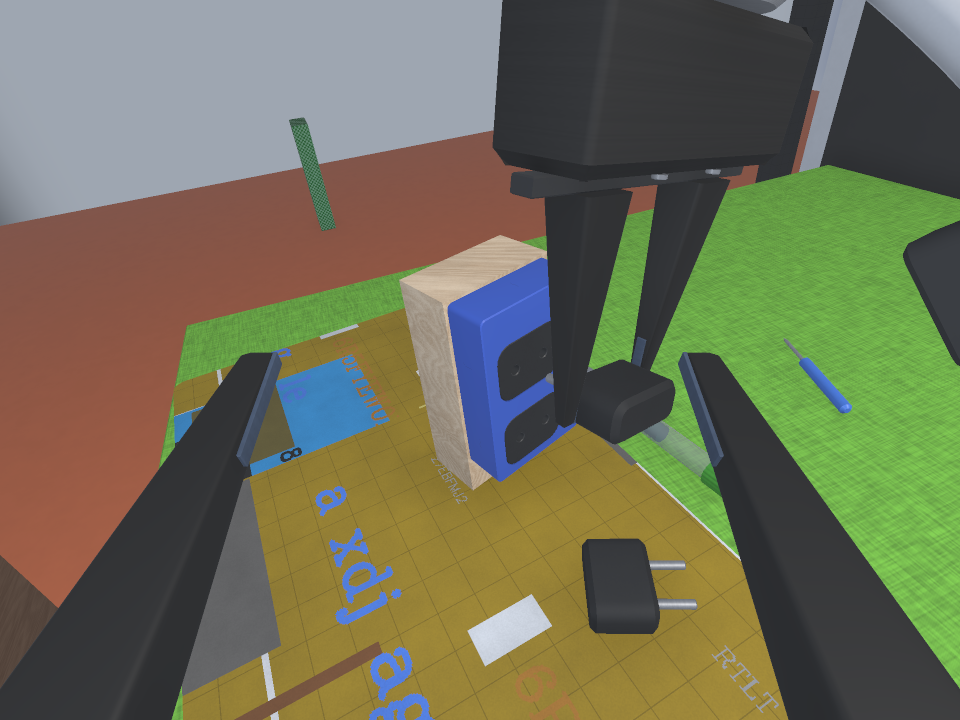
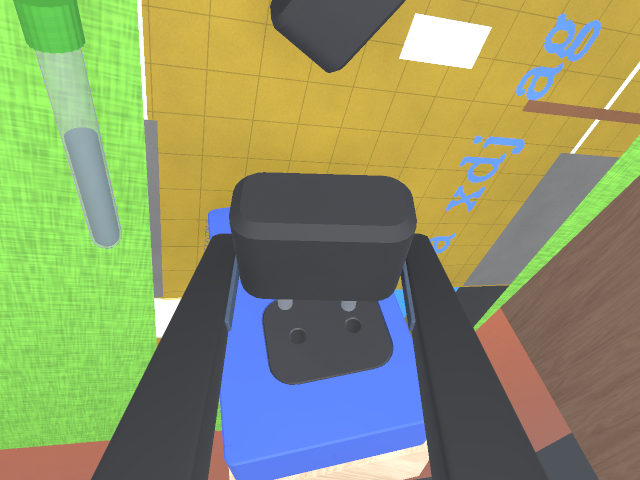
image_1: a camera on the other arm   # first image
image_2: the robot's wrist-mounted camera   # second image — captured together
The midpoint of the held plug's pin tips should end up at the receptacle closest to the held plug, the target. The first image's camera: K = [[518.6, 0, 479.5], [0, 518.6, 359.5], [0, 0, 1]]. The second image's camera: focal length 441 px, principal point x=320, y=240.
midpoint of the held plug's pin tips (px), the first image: x=562, y=371
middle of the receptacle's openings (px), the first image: x=529, y=361
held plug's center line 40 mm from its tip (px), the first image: x=633, y=406
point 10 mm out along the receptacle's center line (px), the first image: x=544, y=369
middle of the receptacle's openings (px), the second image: x=325, y=330
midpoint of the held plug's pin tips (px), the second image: x=316, y=305
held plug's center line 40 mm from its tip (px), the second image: x=322, y=219
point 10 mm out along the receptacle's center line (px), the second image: x=326, y=314
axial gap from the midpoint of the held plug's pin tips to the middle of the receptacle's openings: 18.2 mm
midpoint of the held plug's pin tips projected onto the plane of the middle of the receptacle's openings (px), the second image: x=317, y=335
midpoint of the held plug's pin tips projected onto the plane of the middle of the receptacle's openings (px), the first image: x=534, y=356

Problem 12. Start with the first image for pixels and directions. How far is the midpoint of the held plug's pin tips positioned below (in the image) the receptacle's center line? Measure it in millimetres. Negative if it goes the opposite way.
-3.2

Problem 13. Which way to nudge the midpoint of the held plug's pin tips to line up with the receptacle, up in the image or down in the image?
down

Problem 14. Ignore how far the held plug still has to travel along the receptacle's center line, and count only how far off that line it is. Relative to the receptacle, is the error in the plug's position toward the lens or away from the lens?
Away from the lens

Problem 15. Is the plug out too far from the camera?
Yes

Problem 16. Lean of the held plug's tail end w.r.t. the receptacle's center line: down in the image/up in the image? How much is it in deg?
up, 2 deg

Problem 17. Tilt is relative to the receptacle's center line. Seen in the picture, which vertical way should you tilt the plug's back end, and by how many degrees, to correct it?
Down, 2°

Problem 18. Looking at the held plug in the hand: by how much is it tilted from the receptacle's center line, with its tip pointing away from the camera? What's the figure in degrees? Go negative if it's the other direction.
+4

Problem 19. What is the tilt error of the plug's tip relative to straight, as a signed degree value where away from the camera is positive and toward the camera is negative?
+4°

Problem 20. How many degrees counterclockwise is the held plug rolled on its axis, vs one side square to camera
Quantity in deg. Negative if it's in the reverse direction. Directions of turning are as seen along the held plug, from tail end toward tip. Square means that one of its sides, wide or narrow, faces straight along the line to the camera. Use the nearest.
+33

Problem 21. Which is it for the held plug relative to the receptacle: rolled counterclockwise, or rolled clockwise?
clockwise

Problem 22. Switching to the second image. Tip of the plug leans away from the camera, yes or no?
Yes

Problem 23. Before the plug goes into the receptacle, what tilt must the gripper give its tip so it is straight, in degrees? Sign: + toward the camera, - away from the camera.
+4°
